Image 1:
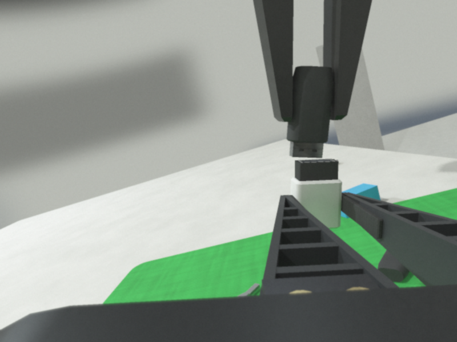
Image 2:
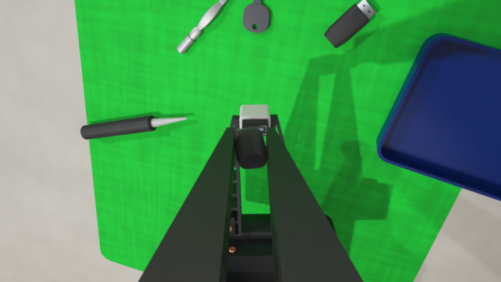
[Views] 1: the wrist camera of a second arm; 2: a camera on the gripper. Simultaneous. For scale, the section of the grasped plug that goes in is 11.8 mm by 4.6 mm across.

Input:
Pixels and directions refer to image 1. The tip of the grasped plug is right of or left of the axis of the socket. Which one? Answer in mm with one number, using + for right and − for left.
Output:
-4.1
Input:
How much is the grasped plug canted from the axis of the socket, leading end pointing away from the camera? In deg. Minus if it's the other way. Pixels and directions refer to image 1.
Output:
-2
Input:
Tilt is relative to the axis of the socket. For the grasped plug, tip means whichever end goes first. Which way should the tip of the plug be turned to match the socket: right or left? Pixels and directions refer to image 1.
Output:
Right
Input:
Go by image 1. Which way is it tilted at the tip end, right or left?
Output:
left
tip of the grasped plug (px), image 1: (305, 157)
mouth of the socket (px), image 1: (316, 160)
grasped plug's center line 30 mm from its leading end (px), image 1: (312, 77)
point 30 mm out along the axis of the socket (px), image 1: (317, 81)
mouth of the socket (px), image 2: (255, 130)
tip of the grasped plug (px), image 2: (247, 131)
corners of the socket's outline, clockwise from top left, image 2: (244, 126), (266, 126), (265, 134), (244, 134)
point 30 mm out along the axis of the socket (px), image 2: (255, 157)
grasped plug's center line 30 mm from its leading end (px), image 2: (252, 158)
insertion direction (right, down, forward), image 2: [0.00, -0.48, 0.88]
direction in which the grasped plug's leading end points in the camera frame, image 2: [-0.08, -0.47, 0.88]
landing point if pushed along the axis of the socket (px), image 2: (247, 130)
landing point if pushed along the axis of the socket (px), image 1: (305, 161)
